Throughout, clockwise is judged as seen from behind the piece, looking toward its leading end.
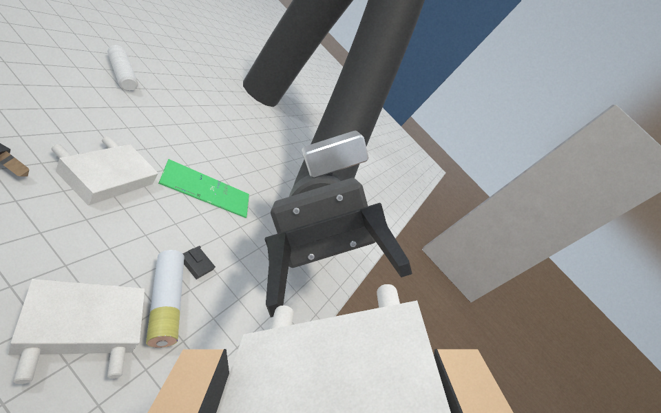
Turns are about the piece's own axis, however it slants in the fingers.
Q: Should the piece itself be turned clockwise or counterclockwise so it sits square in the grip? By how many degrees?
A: Clockwise, 15.9 degrees
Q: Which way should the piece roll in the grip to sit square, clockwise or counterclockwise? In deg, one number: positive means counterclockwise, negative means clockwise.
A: -15.9
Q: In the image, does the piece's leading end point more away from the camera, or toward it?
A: Away
